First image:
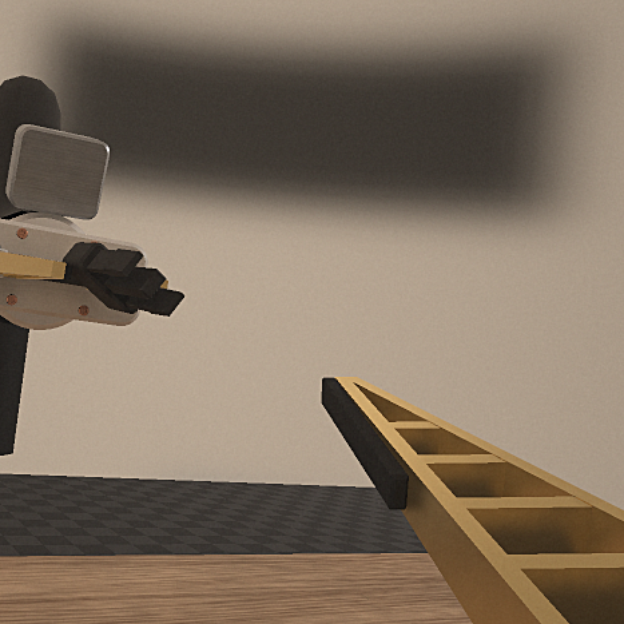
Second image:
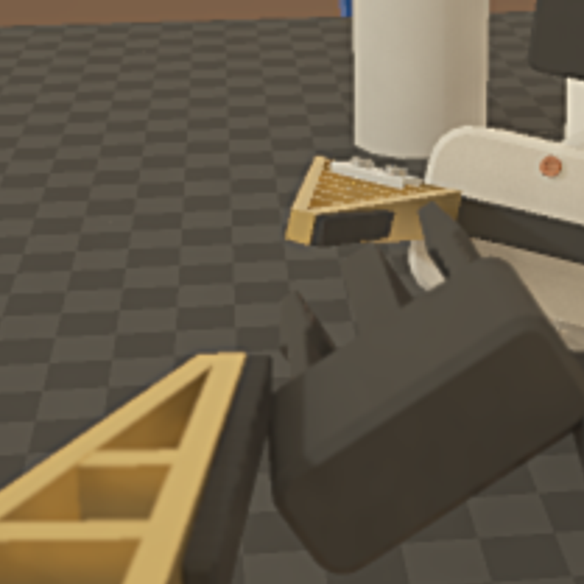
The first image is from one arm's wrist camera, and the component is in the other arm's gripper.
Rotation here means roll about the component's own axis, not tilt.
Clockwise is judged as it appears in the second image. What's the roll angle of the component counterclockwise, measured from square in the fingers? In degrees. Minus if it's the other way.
32
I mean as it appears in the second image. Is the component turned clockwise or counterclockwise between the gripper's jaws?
Counterclockwise
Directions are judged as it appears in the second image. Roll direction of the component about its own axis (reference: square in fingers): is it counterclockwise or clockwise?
Counterclockwise
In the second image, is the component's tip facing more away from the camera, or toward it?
Away
